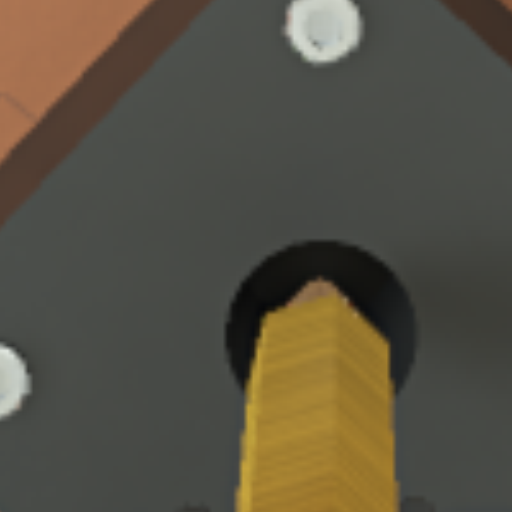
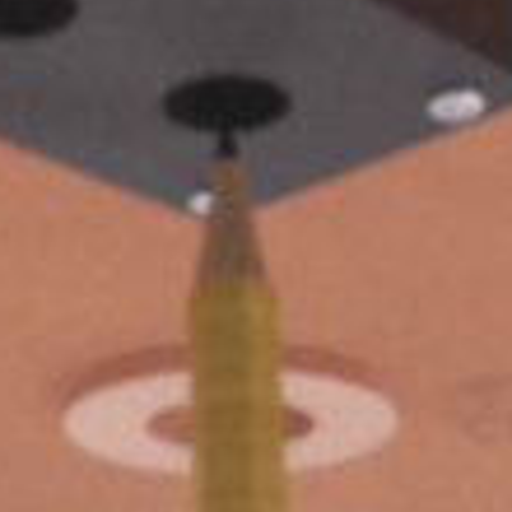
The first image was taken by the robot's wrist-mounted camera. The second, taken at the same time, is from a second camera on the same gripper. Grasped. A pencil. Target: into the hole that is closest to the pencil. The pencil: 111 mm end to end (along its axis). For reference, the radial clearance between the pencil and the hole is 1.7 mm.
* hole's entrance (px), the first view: x=321, y=336
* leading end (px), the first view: x=320, y=280
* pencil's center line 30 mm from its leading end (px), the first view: x=316, y=462
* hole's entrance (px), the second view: x=226, y=104
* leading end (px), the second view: x=225, y=123
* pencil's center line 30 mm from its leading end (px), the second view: x=238, y=472
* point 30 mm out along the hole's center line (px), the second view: x=233, y=456
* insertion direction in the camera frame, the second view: [0.00, -0.87, 0.50]
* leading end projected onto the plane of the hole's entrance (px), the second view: x=225, y=122
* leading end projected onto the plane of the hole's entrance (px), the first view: x=320, y=280
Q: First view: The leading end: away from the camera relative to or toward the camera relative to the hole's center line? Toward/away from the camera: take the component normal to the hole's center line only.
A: toward
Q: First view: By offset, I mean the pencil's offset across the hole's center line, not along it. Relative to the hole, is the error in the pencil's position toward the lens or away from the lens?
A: Toward the lens
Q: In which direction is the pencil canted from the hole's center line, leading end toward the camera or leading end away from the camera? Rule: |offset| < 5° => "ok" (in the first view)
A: ok
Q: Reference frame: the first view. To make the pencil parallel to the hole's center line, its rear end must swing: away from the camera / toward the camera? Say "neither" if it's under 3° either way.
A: neither
